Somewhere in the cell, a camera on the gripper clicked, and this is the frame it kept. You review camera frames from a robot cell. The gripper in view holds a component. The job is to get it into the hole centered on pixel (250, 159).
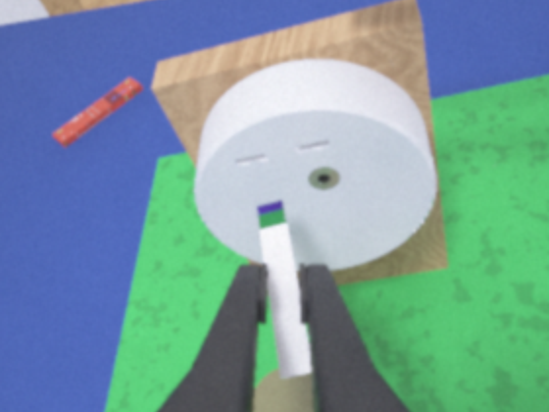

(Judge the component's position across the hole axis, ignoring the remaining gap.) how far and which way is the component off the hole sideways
6.2 mm right
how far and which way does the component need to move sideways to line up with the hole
6.2 mm left
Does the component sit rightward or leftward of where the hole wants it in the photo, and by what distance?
Rightward, 6.2 mm
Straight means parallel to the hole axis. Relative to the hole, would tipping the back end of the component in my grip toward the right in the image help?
No
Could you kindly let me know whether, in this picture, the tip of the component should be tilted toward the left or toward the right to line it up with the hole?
The tip should be tilted toward the right.
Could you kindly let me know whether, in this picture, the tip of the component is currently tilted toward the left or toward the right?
The tip is tilted toward the left.
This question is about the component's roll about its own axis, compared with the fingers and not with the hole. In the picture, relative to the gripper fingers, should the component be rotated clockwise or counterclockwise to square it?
It should be rotated clockwise.
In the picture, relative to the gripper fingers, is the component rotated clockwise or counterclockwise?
It's rotated counterclockwise.
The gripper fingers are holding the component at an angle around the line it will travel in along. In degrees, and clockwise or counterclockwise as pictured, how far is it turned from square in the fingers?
13 degrees, counterclockwise
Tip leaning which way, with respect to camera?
Away from the camera.
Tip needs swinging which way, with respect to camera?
Toward the camera.
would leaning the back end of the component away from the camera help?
yes
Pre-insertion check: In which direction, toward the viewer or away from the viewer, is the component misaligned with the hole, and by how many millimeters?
Away from the viewer, 8.1 mm
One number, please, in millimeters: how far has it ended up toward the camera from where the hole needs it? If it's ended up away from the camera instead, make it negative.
-8.1 mm
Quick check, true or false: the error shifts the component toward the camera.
False
